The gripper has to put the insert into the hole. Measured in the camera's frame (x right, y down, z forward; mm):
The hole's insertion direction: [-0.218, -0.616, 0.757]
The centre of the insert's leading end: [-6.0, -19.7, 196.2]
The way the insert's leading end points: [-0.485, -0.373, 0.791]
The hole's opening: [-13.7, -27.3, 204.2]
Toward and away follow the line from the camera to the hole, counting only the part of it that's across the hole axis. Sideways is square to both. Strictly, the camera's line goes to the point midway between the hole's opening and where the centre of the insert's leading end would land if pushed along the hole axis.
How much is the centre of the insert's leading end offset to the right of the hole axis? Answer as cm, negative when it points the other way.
0.47
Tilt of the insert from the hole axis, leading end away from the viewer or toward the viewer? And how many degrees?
8° away
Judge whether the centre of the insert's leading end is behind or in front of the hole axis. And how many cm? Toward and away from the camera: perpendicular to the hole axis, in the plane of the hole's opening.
0.20 cm behind
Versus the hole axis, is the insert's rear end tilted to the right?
Yes
